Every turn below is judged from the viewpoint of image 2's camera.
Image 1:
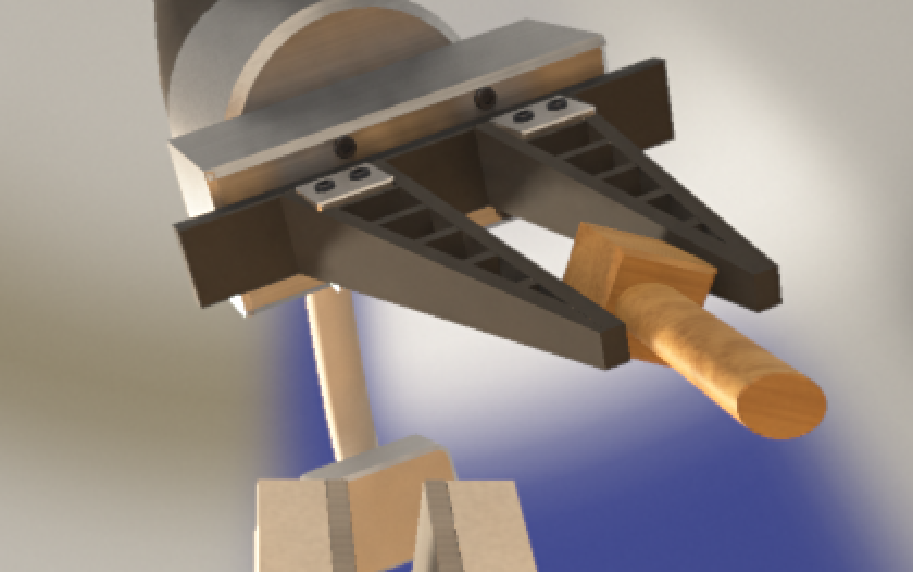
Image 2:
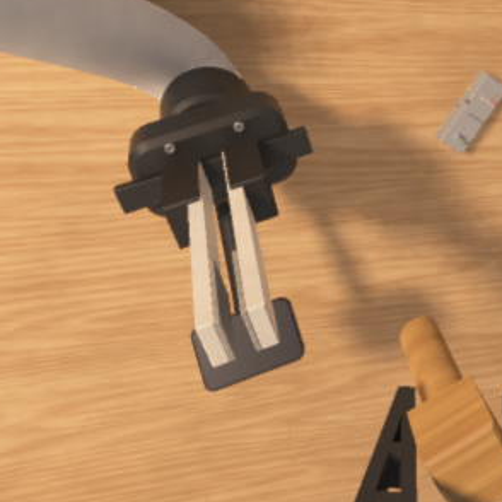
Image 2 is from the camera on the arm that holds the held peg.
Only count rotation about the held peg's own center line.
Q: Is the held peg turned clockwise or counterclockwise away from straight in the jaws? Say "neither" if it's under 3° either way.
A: Counterclockwise

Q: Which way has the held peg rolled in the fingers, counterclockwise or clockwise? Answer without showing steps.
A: Counterclockwise
